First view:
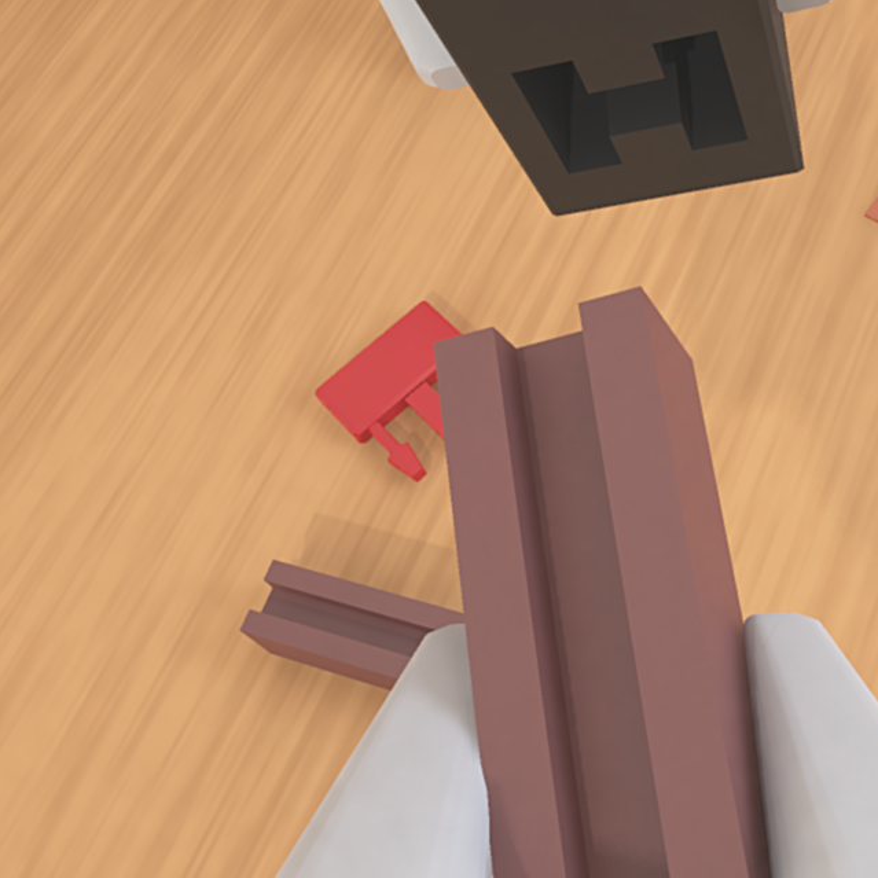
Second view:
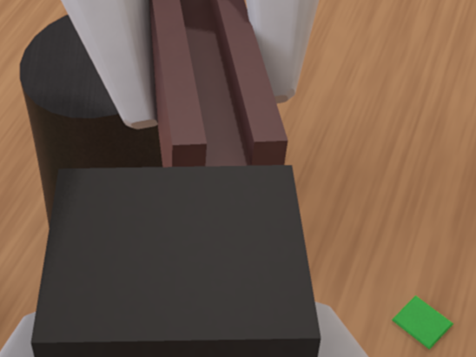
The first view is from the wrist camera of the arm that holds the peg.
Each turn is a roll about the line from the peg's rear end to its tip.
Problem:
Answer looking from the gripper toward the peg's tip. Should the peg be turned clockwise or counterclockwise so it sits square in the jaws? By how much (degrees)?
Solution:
Clockwise, 16°
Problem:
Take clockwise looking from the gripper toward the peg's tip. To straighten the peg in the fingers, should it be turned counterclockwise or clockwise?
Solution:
Clockwise
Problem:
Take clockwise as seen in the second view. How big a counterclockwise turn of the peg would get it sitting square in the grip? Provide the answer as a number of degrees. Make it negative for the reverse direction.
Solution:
16
